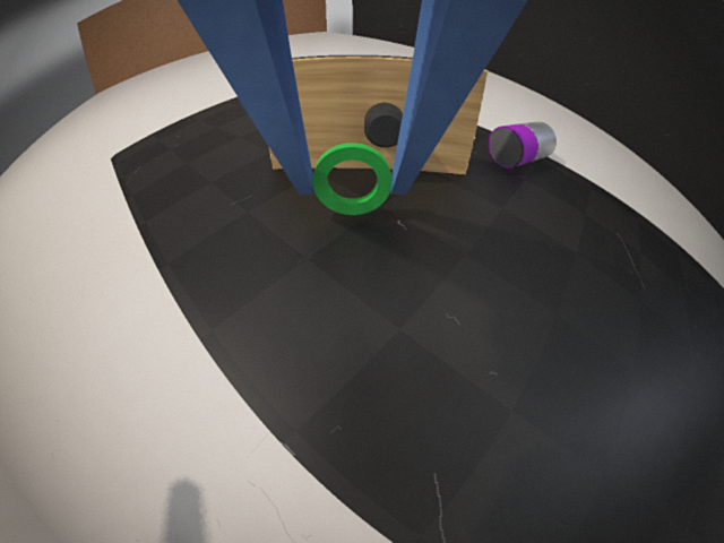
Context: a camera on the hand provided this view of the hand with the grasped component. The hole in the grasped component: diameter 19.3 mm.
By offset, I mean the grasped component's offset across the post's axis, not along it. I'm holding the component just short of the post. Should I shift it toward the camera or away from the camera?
I should shift it toward the camera.
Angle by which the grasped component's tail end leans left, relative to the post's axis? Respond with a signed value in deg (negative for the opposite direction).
-2
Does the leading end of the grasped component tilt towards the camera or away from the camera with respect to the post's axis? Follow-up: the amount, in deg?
away, 3 degrees
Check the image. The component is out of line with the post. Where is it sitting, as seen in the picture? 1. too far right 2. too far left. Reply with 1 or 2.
2
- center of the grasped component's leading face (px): (352, 178)
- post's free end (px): (385, 130)
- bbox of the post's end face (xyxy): [368, 115, 402, 145]
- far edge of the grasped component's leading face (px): (353, 209)
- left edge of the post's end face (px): (368, 130)
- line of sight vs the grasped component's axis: 29 degrees
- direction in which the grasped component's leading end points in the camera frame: [0.01, -0.73, 0.68]
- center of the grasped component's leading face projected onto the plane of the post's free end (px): (354, 150)
